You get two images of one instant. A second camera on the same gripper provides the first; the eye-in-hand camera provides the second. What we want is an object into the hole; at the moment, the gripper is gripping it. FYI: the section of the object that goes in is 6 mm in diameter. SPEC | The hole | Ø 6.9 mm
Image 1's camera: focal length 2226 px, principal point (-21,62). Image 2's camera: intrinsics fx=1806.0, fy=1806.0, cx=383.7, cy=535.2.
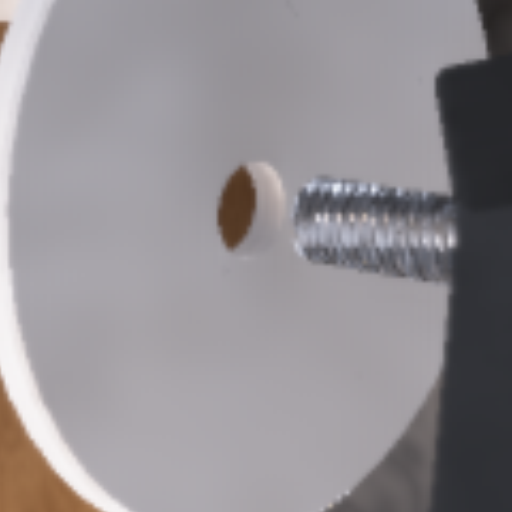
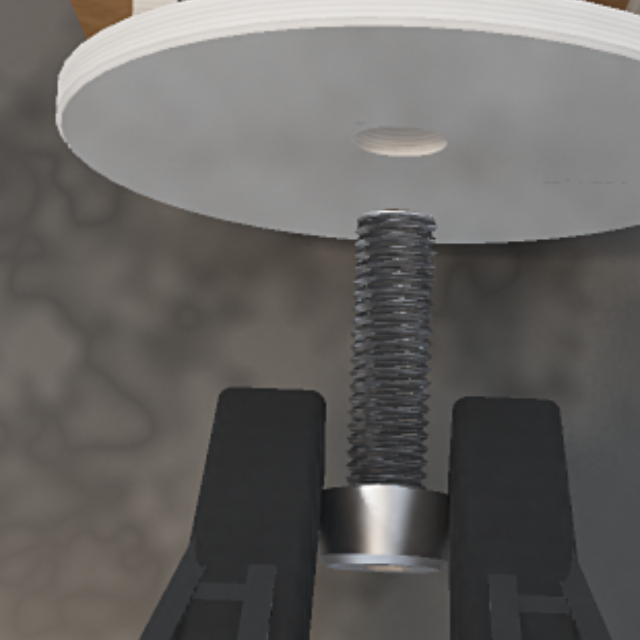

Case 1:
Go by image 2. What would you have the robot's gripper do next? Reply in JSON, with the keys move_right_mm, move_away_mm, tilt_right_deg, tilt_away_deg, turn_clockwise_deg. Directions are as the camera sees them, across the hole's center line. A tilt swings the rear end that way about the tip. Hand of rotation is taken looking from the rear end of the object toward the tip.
{"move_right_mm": 0.0, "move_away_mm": -0.2, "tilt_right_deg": 0, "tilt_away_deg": 0, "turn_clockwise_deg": 0}

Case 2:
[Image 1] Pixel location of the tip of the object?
(316,219)

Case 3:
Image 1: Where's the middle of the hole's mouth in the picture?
(251,210)

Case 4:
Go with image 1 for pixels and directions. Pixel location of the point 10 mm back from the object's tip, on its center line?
(435,238)

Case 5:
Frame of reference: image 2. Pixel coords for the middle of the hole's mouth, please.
(399,141)

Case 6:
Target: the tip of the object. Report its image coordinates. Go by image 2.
(396,219)

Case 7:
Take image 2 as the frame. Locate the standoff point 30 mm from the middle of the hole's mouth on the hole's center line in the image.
(383,551)

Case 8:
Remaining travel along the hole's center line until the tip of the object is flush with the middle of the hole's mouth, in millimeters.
6 mm

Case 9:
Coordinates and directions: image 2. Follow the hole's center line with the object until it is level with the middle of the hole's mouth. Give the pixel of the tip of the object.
(399,142)

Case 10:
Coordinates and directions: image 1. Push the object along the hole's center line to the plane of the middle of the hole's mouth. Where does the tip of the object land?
(253,208)
